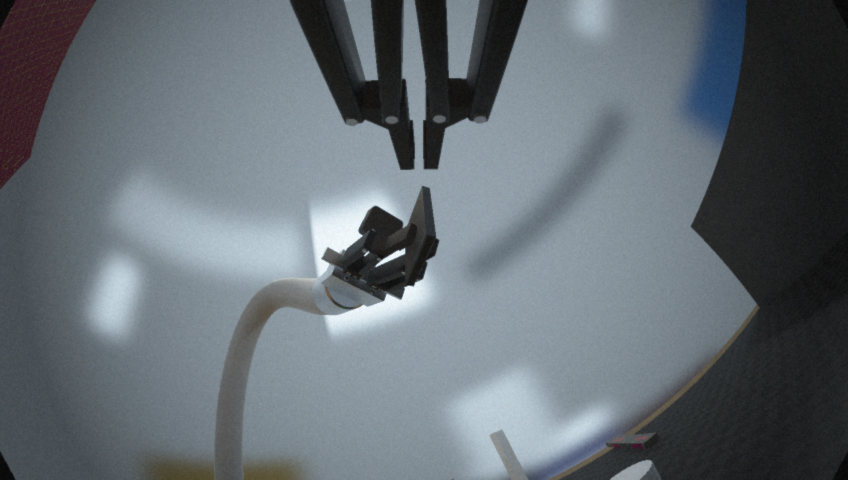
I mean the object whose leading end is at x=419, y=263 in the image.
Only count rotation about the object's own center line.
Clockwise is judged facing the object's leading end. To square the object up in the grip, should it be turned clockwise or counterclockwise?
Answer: clockwise
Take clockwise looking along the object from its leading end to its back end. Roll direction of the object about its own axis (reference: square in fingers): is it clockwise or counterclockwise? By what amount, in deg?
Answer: counterclockwise, 18.7°
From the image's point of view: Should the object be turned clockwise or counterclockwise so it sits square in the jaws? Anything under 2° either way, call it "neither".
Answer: clockwise
